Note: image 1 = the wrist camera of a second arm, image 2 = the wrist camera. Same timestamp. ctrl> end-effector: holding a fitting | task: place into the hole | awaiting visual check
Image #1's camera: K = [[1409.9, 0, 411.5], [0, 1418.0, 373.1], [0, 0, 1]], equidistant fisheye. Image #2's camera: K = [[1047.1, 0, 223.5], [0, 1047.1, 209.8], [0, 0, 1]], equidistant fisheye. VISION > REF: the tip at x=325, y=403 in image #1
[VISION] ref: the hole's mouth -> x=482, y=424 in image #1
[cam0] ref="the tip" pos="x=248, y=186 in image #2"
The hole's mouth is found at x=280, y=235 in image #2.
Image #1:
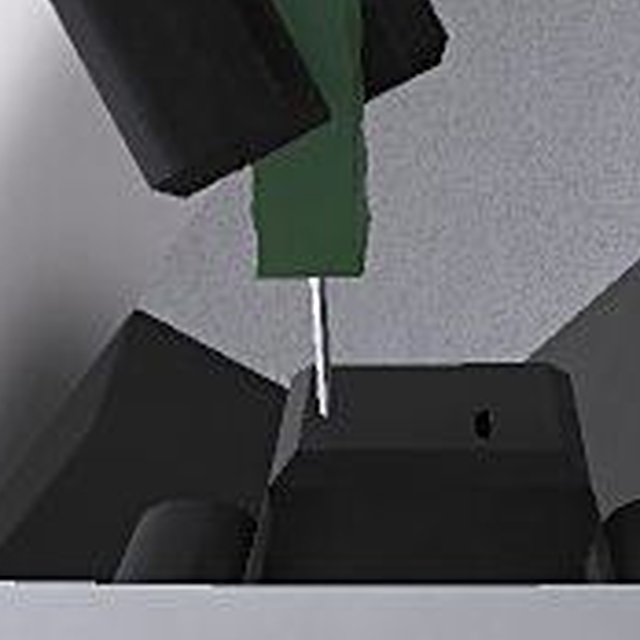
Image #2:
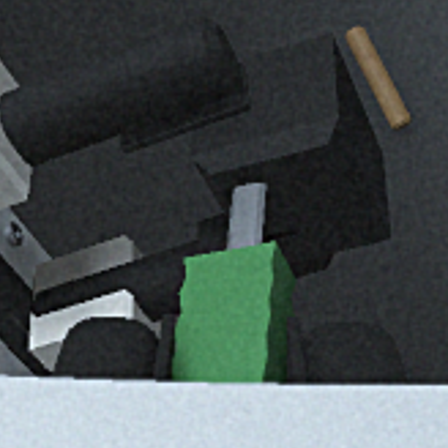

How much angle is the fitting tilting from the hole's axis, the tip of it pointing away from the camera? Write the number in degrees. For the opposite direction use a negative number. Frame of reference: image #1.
3
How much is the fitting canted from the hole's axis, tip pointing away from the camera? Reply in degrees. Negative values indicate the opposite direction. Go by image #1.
3
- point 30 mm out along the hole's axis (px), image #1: x=486, y=80
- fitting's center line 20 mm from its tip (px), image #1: x=312, y=184
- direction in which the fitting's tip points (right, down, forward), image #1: [0.03, 0.88, 0.47]
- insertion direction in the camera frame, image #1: [0.01, 0.91, 0.42]
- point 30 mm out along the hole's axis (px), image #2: x=280, y=411
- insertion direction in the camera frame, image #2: [0.03, -0.75, 0.66]
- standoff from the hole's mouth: 1.8 mm
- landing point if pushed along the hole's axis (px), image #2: x=248, y=176
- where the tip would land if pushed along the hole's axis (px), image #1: x=326, y=423
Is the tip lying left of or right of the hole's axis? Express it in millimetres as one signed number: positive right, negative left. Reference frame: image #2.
-4.6
